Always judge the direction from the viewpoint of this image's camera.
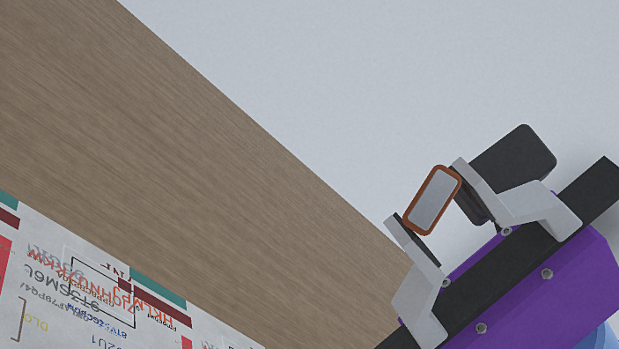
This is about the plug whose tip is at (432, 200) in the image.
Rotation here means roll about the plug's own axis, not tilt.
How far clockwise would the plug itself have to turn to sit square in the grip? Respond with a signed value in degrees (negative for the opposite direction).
17.4
